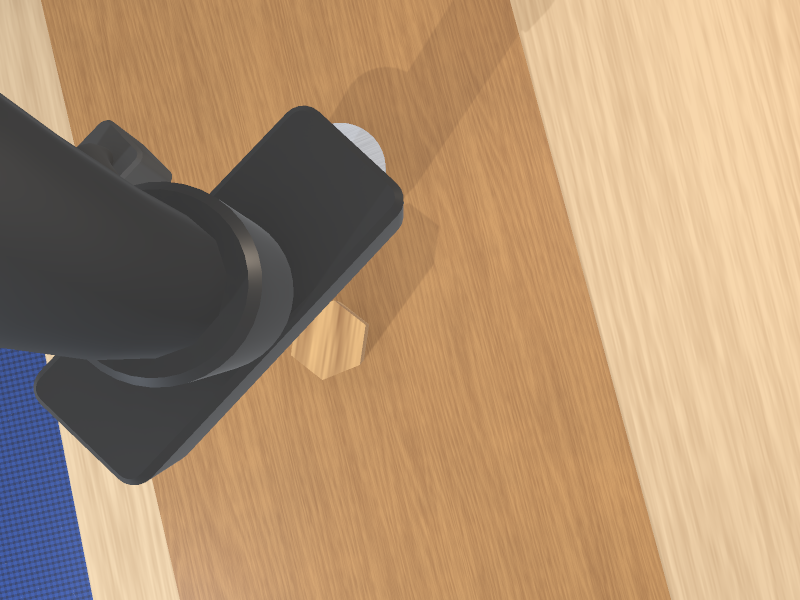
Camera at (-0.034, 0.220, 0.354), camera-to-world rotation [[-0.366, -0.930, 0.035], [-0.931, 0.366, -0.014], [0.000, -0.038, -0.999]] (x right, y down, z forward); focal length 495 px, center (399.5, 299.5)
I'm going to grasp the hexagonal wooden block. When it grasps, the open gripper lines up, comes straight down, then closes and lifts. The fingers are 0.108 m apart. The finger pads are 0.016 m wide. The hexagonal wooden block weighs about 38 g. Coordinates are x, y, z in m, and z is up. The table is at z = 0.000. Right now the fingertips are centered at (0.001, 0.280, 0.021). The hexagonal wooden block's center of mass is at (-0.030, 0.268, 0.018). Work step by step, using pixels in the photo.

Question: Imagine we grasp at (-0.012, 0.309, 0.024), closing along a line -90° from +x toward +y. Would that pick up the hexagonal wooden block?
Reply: Open fingertips: (186, 367) and (338, 307)
Their height above the table: 0.024 m
Way in: a finger hits the hexagonal wooden block at (333, 300).
Answer: No
